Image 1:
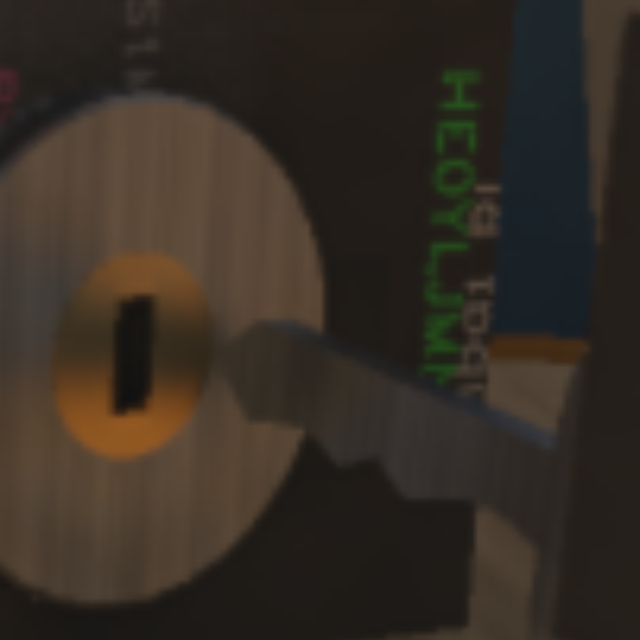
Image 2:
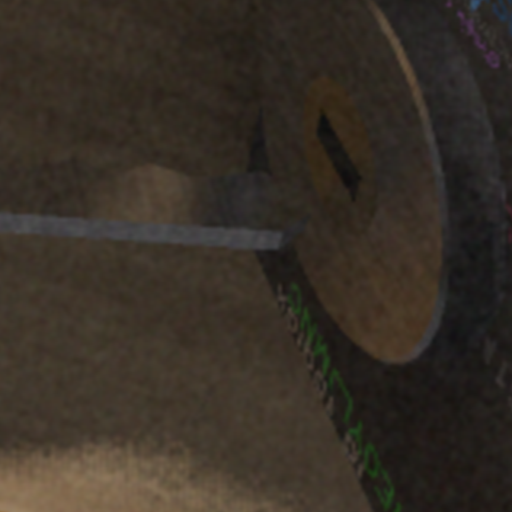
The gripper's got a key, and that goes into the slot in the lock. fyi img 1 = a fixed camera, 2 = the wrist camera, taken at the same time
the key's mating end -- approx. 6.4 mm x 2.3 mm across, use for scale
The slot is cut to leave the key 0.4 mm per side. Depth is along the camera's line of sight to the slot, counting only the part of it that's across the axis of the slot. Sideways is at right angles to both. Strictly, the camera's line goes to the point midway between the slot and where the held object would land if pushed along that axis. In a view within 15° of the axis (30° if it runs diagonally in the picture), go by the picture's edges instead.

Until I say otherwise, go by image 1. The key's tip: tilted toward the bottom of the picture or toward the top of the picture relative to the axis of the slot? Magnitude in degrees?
Up, 7.3°

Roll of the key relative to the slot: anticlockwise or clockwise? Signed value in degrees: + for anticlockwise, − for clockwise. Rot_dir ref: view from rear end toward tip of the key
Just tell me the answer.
0.0

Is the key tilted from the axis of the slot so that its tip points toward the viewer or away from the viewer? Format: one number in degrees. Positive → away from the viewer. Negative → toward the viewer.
+4.3

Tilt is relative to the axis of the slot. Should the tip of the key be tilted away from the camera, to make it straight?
No

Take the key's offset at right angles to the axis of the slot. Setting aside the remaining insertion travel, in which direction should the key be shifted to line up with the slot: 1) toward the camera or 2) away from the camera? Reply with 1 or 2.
1
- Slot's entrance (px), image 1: (132, 354)
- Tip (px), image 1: (240, 358)
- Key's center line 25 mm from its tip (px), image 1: (491, 474)
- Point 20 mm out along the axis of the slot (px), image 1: (357, 406)
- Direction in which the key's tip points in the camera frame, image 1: [-0.42, -0.33, 0.84]
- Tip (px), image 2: (304, 211)
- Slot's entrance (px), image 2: (338, 155)
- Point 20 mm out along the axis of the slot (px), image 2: (95, 176)
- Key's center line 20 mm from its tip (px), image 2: (68, 195)
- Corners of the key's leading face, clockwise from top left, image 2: (304, 193), (311, 211), (303, 230), (296, 211)
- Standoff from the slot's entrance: 1 mm
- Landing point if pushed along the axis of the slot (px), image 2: (319, 210)
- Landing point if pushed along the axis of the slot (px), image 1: (226, 355)

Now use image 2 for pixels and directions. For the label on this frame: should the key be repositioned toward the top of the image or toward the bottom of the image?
Top

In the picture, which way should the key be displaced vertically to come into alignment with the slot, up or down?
Up
